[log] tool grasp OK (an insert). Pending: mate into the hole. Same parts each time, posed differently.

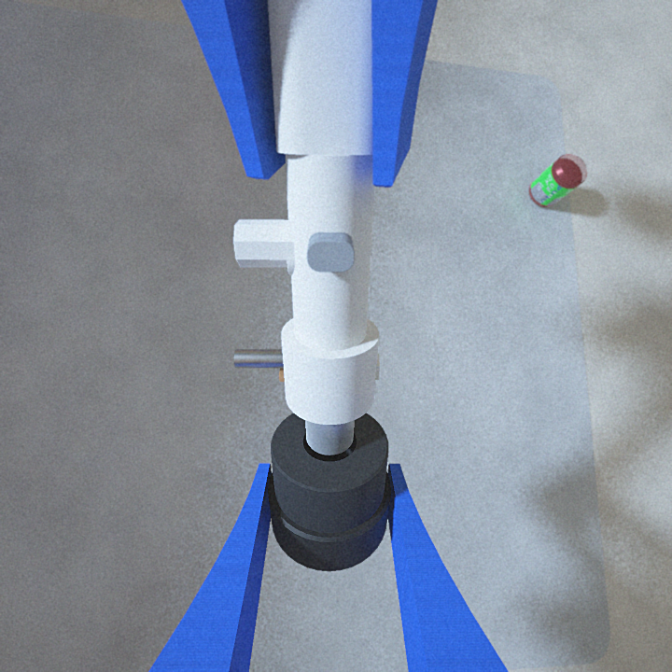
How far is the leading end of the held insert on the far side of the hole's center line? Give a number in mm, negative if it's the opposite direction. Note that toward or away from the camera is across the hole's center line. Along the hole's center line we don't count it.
0.0
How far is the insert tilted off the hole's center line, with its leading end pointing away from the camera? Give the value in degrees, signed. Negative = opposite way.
0
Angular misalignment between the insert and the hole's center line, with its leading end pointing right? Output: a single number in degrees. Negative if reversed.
0
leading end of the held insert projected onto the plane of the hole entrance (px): (329, 440)
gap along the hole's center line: 0.7 mm

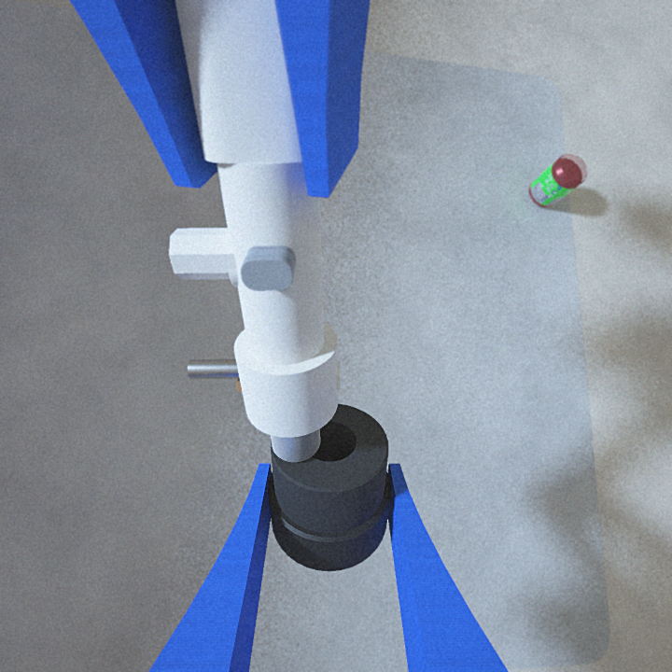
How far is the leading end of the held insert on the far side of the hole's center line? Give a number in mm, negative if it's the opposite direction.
-1.3
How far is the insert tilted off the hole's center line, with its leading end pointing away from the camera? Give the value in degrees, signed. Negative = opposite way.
+4
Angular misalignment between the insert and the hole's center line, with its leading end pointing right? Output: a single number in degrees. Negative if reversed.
+1
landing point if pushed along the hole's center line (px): (296, 446)
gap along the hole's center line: 1.0 mm

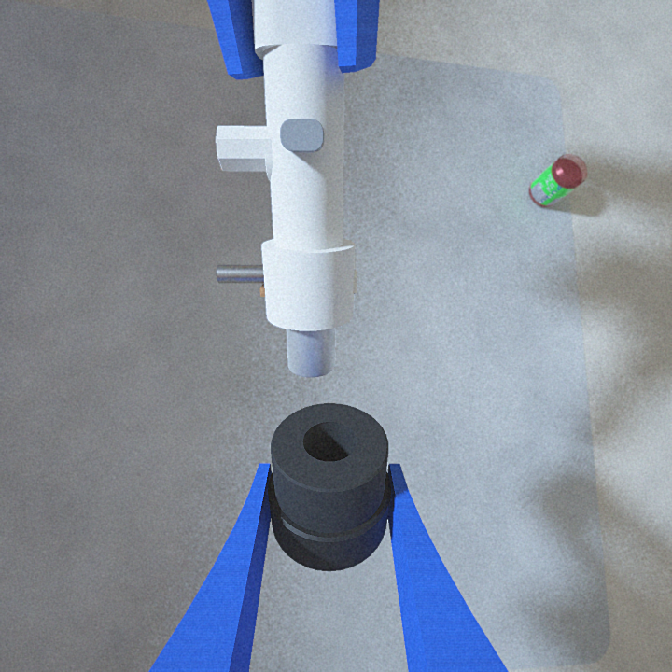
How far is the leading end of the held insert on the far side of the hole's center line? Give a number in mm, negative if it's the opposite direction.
+8.2
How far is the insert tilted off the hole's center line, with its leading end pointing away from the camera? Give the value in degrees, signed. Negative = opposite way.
-7
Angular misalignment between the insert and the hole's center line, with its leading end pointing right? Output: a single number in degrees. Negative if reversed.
0
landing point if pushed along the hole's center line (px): (312, 413)
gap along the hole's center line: 12.9 mm

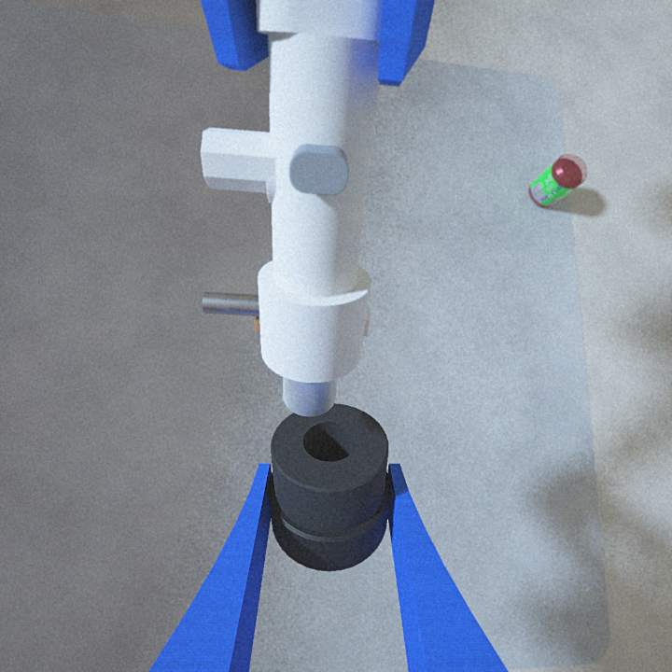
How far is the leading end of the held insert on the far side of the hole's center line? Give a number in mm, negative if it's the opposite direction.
-1.3
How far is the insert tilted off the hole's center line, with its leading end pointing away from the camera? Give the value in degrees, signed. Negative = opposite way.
+5
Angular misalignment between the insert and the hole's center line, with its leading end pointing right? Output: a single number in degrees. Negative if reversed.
-3
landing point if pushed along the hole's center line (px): (310, 445)
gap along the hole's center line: 12.3 mm

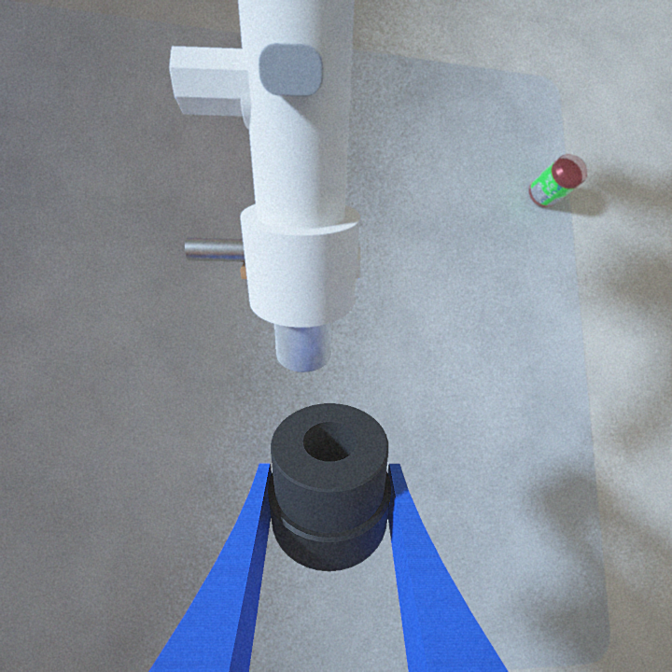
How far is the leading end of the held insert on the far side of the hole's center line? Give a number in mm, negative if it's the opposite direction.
+0.2
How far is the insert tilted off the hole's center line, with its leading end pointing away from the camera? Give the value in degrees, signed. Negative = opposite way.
+4
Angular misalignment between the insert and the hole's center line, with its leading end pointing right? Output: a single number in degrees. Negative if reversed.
-1
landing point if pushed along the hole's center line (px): (307, 440)
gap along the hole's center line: 20.9 mm

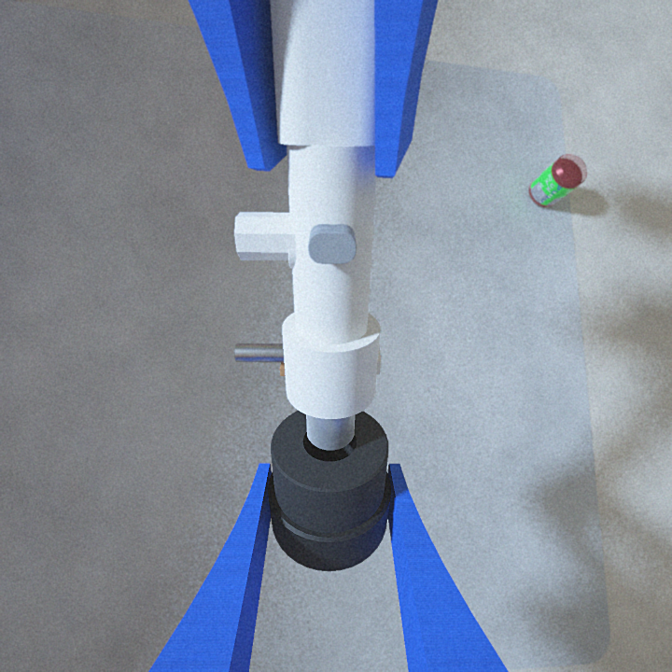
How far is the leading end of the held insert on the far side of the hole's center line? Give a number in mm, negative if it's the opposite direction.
+0.3
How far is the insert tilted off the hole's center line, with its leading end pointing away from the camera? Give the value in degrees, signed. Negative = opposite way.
0
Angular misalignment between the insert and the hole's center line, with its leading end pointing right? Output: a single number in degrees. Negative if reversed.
0
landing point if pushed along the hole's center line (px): (330, 439)
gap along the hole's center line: 1.8 mm
